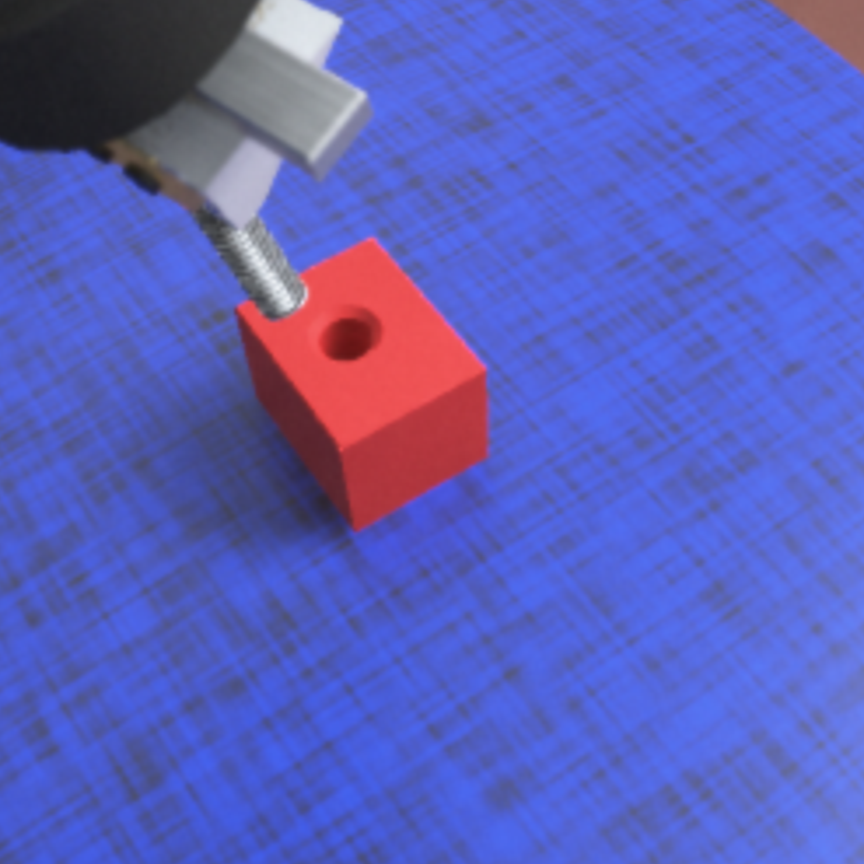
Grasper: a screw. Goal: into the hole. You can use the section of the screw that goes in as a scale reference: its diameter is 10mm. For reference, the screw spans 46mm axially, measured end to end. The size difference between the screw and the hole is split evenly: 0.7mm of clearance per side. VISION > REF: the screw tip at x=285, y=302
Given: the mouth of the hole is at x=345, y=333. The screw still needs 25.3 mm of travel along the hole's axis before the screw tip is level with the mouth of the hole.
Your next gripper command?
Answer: Tilt the screw's back end 18.7 degrees to the right and 11.2 degrees toward the viewer, pivoting on its tip. Shift the screw 0.0104 m to the right and 0.0107 m away from the viewer. Then slide it straight in.
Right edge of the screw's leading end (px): x=308, y=291
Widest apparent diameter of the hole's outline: 56 px
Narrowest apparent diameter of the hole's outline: 43 px
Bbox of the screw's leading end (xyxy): [262, 283, 308, 322]
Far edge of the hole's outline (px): x=341, y=312
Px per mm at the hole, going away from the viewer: 3.8
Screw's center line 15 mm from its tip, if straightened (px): x=274, y=248
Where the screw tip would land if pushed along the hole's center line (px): x=301, y=384
